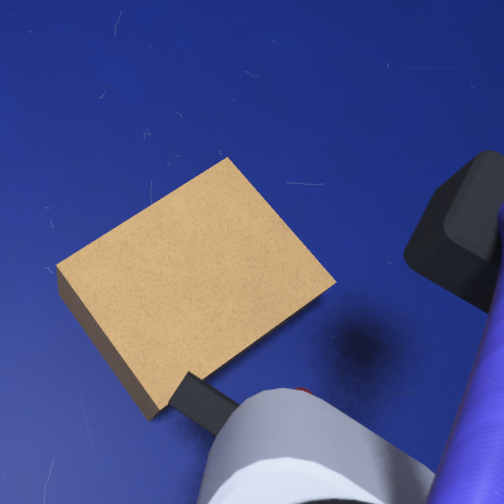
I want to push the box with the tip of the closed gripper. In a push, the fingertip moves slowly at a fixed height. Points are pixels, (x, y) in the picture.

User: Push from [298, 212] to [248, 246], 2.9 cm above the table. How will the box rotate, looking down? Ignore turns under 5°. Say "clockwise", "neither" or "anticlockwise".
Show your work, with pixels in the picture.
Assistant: In the picture, it goes mostly left.
The center of mass is at [188, 288].
The push's line passes through the center of mass.
Pushing left, through the center of mass, slides it with almost no turn.
Answer: neither
